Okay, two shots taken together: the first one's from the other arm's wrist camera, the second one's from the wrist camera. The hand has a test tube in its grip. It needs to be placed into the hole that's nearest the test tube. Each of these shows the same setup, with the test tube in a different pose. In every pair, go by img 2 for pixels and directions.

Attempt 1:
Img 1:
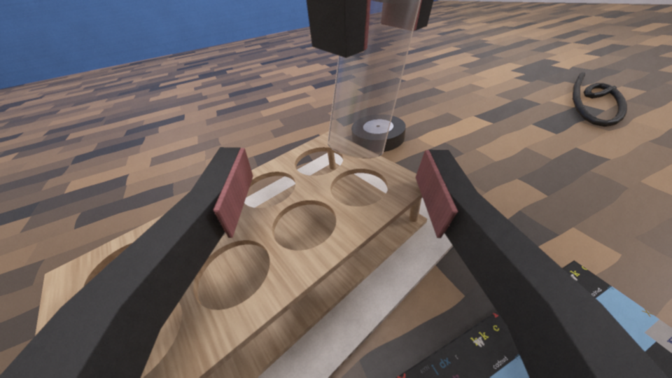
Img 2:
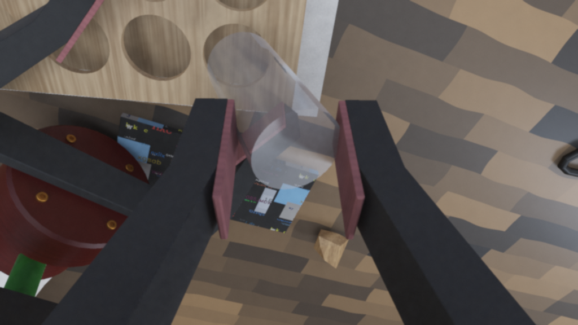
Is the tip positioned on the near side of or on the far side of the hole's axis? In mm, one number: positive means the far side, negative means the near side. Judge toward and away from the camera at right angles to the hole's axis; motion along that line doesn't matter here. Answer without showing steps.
-5.3
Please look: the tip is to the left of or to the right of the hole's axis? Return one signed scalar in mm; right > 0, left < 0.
2.6
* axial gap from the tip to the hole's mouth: 18.9 mm

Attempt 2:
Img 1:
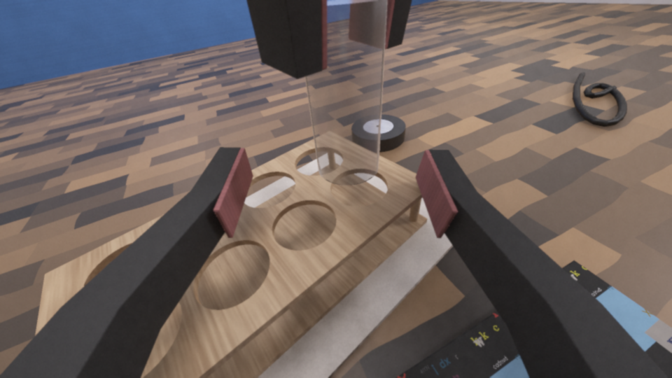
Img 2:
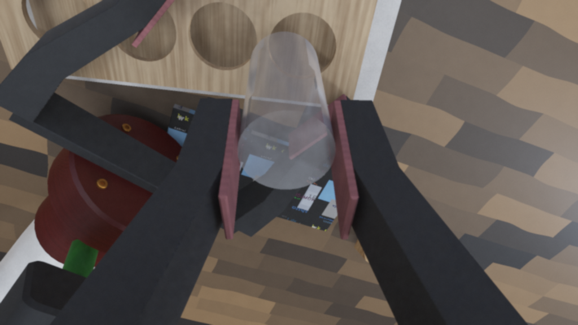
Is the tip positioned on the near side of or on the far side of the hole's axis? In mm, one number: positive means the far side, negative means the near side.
1.0
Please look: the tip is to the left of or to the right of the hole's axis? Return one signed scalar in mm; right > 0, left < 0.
-7.3
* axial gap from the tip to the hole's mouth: 16.5 mm
